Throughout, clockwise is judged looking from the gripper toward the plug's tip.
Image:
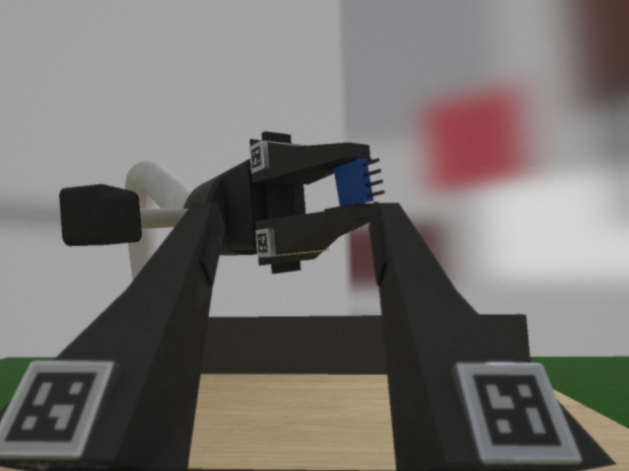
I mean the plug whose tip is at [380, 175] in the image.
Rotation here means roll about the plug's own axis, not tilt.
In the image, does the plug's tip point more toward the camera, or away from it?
toward
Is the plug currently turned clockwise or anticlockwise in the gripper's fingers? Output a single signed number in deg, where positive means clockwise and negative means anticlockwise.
+6
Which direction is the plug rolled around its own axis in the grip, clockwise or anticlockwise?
clockwise
